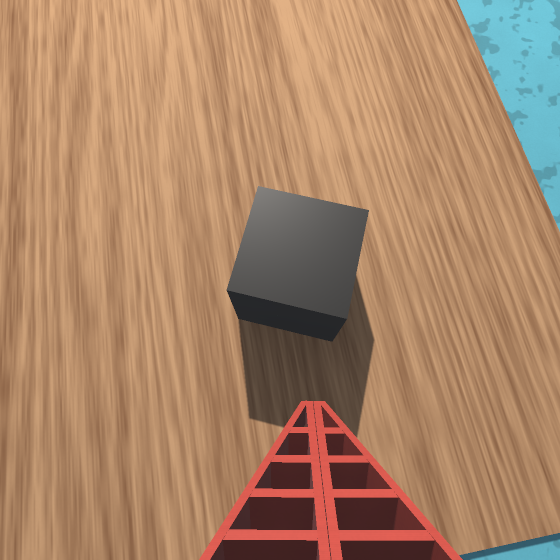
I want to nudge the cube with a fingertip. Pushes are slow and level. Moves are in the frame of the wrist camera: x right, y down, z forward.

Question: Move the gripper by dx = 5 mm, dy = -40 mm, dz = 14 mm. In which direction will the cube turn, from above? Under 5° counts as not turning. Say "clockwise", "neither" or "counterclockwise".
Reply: counterclockwise

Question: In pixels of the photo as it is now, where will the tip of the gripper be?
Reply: (322, 291)

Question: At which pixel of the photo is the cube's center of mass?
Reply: (297, 269)

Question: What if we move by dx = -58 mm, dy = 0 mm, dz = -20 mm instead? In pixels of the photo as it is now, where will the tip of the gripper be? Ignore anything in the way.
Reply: (117, 432)

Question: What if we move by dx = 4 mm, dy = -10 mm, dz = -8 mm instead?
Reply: (325, 388)

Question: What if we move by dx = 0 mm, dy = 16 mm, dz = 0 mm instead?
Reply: (312, 456)

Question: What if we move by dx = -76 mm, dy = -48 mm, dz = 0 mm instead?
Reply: (86, 268)
